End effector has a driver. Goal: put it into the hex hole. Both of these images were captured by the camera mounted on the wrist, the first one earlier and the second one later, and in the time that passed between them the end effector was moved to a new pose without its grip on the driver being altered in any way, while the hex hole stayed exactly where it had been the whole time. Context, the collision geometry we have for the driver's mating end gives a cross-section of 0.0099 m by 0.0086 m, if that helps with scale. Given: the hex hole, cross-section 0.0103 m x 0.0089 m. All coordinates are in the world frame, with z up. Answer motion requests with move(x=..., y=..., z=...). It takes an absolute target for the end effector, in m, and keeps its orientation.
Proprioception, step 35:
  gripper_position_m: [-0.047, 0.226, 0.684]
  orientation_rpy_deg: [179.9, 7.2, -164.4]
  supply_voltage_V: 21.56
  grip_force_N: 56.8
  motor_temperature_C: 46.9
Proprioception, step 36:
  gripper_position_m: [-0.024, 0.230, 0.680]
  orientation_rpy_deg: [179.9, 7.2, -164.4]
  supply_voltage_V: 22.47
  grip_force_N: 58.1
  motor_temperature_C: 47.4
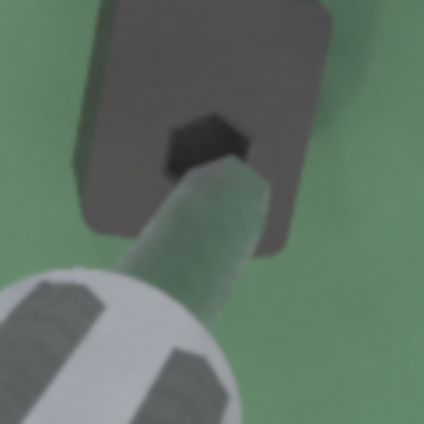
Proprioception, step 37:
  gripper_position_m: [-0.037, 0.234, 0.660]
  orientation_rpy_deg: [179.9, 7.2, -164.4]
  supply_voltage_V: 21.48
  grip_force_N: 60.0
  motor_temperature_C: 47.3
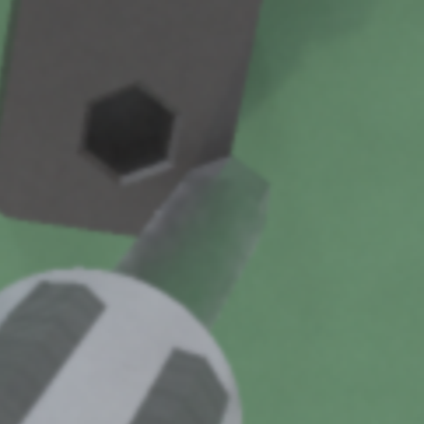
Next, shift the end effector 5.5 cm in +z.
move(x=-0.037, y=0.234, z=0.715)
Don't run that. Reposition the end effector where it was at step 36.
move(x=-0.024, y=0.230, z=0.680)
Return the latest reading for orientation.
[179.9, 7.2, -164.4]
